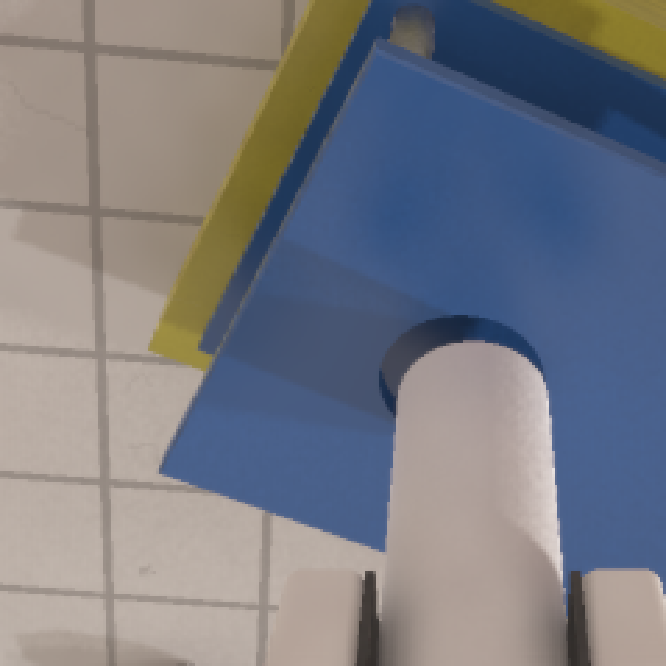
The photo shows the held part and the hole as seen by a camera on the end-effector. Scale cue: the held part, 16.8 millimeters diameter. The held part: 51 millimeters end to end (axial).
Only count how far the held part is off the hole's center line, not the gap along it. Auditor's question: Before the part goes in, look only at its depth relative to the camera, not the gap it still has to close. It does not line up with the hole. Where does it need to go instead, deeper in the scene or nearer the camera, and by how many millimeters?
Nearer the camera, 1.6 mm
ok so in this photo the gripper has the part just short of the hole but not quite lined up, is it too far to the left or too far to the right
too far to the right
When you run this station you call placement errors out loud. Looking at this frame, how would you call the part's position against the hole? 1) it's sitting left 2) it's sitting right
2
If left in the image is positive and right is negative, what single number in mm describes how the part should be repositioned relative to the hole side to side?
+1.3 mm
